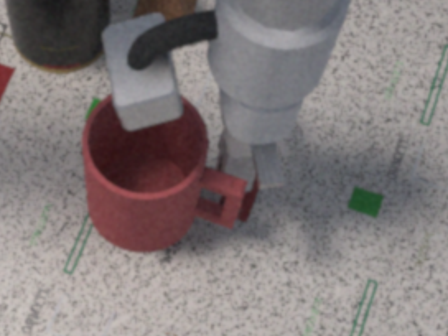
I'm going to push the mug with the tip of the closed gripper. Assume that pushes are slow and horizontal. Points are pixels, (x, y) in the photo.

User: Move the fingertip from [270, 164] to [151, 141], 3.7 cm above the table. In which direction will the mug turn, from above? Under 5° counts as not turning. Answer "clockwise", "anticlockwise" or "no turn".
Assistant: anticlockwise
